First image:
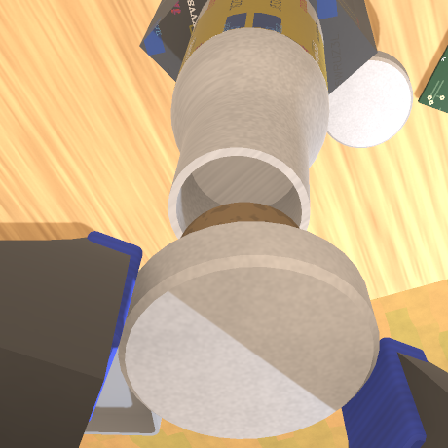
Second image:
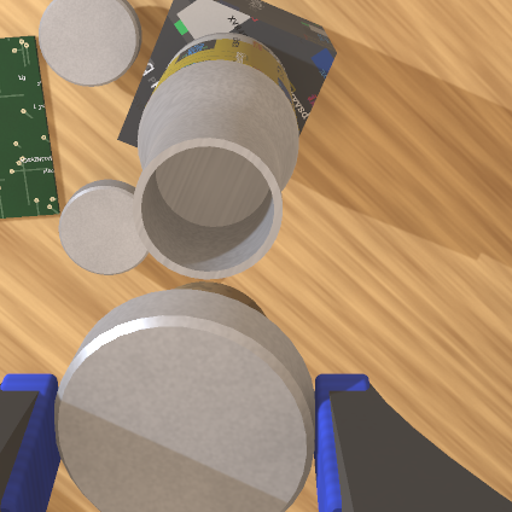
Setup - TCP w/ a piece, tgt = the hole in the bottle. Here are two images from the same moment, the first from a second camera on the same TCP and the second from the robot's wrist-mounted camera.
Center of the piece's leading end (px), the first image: [241, 259]
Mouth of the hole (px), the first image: [238, 214]
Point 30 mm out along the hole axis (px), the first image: [228, 307]
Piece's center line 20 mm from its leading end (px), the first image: [248, 345]
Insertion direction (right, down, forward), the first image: [0.07, -0.70, 0.71]
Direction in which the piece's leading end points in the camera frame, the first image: [-0.03, -0.71, 0.70]
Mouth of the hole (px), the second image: [207, 210]
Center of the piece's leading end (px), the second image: [208, 341]
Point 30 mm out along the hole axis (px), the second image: [196, 279]
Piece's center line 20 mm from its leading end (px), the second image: [185, 421]
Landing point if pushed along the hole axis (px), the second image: [217, 260]
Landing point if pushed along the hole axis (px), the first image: [250, 167]
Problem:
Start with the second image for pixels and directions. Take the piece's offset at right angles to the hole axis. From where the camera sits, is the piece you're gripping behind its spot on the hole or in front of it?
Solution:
Behind
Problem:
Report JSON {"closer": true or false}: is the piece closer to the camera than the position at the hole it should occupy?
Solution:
{"closer": false}
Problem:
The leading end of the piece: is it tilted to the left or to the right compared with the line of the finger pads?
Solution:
Right
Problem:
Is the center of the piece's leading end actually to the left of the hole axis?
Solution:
No
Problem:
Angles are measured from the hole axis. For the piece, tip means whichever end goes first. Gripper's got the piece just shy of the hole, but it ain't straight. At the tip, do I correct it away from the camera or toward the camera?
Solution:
Away
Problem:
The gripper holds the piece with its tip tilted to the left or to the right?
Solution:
The tip is tilted to the right.
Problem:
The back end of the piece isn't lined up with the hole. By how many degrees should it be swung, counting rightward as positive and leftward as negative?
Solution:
+6°
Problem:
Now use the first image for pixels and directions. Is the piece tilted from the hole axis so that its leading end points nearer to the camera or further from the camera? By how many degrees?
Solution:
Nearer, 1°
